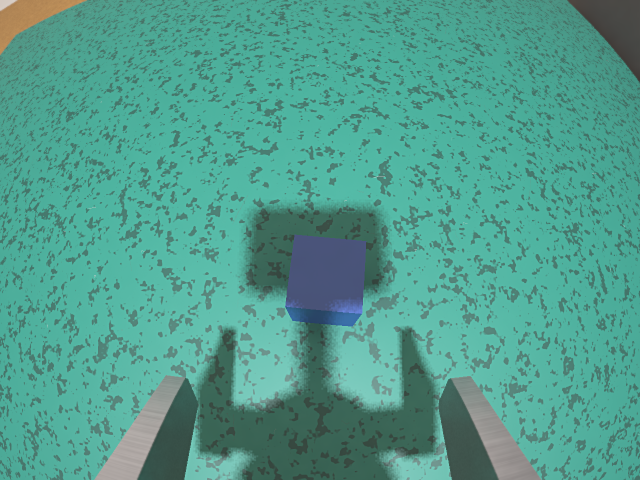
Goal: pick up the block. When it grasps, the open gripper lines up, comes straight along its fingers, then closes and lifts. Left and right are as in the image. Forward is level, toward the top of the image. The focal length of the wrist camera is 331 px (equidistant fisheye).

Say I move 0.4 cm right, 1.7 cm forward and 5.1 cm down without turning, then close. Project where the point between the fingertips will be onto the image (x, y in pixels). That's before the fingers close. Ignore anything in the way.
(327, 352)

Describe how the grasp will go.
The fingers miss it, and close on air.

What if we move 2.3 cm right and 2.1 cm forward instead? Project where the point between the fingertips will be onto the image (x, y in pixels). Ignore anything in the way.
(393, 326)

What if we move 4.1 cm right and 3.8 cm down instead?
(415, 386)

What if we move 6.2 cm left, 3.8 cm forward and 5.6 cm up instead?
(31, 191)
